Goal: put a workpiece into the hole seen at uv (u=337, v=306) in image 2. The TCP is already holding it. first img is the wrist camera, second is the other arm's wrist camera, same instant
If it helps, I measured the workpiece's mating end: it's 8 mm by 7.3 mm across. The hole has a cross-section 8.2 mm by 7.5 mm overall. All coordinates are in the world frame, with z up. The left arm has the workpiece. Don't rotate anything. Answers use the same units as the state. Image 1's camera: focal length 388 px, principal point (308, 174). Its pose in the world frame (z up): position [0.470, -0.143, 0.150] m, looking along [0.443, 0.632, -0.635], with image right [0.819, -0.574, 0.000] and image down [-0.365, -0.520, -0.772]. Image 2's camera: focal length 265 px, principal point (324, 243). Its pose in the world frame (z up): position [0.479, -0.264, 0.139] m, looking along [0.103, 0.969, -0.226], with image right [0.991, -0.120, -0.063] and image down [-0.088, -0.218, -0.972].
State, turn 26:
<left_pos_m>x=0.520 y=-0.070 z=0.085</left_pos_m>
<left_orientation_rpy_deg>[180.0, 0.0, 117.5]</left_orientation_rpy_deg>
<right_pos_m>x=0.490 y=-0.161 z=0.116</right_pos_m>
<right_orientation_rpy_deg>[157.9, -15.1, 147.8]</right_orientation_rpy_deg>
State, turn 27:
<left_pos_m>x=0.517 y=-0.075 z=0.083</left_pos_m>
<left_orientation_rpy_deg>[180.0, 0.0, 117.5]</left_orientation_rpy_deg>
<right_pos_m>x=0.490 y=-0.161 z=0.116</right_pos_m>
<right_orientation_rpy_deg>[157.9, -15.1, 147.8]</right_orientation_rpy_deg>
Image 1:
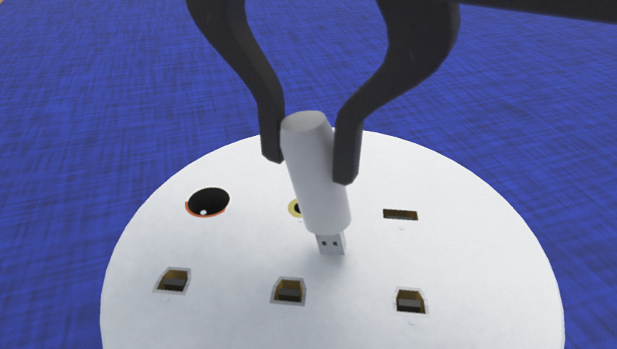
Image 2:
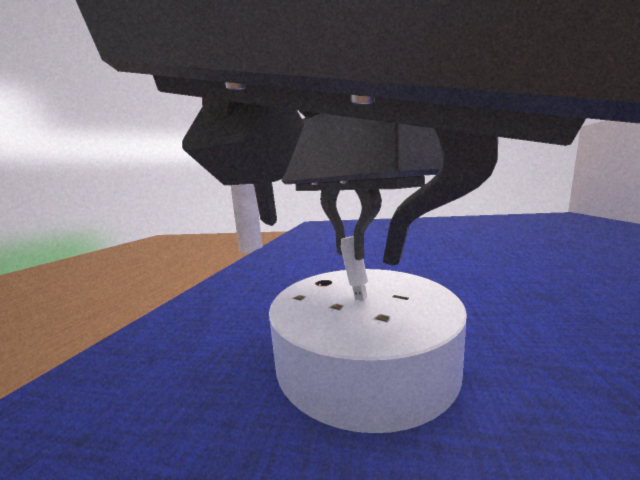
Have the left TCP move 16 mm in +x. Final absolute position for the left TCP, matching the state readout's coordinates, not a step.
x=0.533 y=-0.075 z=0.083
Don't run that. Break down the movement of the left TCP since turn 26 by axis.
x=-0.003 y=-0.005 z=-0.002
